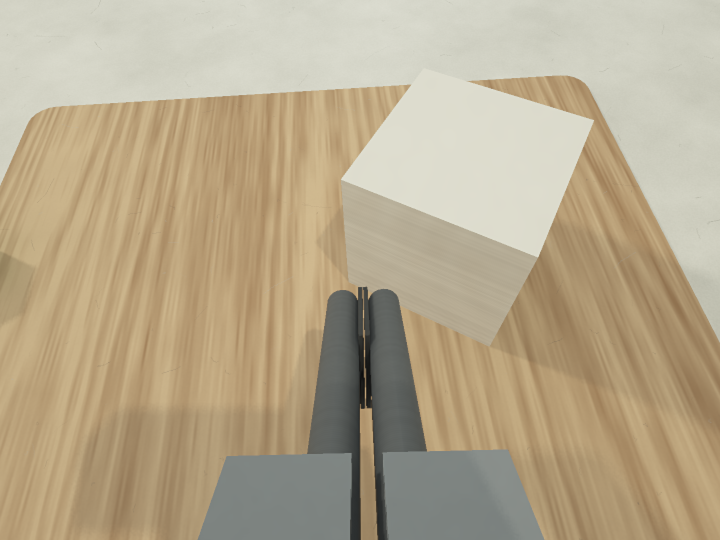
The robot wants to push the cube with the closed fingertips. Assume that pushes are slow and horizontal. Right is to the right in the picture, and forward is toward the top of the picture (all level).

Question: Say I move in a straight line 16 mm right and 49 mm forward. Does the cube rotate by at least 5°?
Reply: Yes.

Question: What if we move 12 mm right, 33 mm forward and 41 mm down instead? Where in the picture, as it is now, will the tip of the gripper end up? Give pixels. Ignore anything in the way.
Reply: (394, 289)

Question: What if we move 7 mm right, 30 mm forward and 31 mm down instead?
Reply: (383, 285)

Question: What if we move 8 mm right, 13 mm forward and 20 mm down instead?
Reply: (388, 309)

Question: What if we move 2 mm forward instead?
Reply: (363, 314)
